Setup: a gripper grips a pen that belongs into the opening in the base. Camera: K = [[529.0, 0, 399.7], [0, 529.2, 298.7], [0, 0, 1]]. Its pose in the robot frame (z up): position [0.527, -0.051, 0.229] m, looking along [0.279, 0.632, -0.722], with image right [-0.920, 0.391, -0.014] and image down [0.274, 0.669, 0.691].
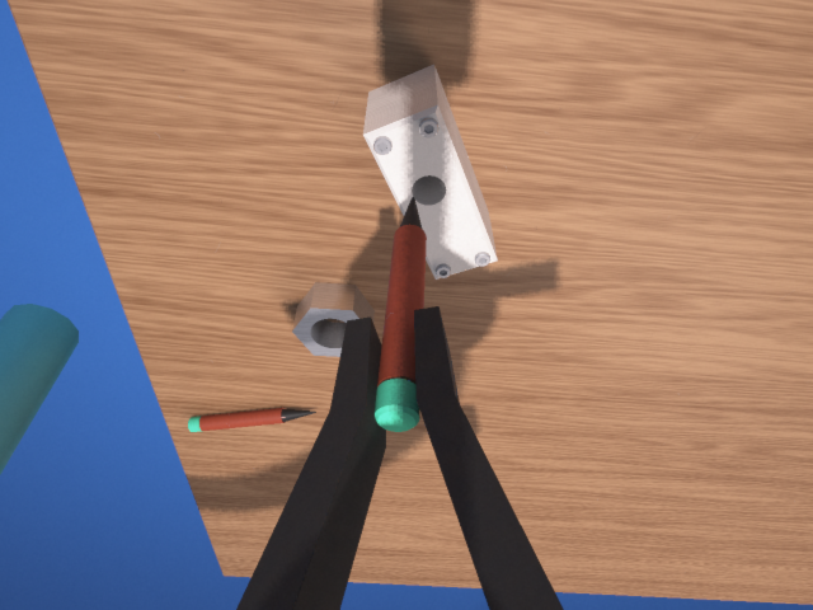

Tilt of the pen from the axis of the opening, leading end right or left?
right
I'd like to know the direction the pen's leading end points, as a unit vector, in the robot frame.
[-0.04, 0.01, -1.00]
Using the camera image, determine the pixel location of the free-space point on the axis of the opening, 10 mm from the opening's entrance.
(429,205)
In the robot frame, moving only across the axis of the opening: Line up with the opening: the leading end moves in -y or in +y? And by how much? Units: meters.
+y, 0.0074 m
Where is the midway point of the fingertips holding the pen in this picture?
(400,337)
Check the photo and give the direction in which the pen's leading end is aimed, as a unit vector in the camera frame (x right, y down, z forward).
[0.06, -0.70, 0.72]
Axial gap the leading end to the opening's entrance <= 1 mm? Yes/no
no
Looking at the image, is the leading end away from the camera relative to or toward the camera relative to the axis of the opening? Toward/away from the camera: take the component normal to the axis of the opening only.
toward
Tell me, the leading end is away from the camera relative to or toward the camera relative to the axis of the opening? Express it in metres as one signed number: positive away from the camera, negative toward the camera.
-0.0057
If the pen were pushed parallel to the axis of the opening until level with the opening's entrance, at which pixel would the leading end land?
(413,178)
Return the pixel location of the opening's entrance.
(428,190)
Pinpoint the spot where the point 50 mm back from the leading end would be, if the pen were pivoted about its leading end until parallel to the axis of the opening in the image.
(413,292)
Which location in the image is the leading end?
(413,198)
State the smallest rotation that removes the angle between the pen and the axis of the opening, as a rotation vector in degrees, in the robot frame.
[-1, -3, 0]
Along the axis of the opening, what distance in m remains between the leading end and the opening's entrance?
0.0135 m
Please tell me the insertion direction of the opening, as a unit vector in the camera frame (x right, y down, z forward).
[0.01, -0.69, 0.72]
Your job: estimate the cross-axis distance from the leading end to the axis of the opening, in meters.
0.0083 m
